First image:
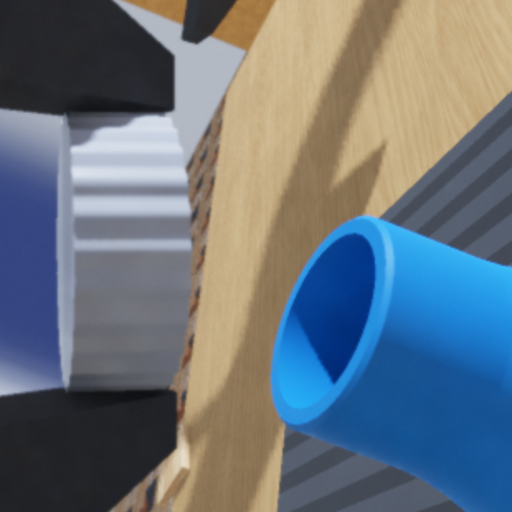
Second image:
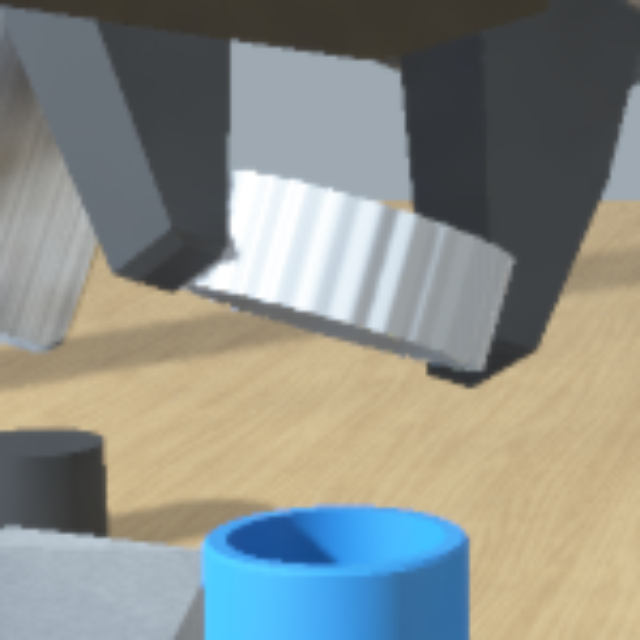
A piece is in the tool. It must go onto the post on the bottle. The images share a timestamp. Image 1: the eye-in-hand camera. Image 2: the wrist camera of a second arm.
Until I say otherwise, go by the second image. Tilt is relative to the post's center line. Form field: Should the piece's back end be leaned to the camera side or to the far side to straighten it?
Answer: The back end should be leaned 13° to the camera side.
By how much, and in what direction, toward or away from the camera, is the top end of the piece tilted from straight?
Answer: 13° away from the camera
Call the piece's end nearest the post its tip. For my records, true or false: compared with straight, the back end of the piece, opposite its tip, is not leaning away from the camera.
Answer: False
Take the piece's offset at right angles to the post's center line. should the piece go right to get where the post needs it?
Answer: yes
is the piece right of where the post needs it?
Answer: no
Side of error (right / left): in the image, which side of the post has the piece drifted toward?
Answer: Left
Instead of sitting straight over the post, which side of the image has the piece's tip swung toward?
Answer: Left
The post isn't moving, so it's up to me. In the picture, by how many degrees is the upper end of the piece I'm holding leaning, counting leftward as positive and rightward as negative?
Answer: -17°
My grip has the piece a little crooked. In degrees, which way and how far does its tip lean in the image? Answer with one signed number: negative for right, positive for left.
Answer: 17°
